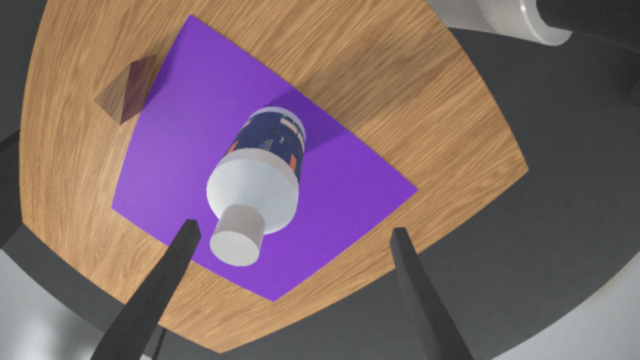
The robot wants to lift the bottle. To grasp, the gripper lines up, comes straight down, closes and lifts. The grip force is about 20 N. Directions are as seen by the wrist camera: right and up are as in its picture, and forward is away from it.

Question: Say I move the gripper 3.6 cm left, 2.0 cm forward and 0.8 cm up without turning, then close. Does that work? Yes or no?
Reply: Yes

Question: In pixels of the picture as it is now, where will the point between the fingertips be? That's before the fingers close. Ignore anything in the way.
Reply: (234, 213)

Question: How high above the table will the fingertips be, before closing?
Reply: 13.1 cm
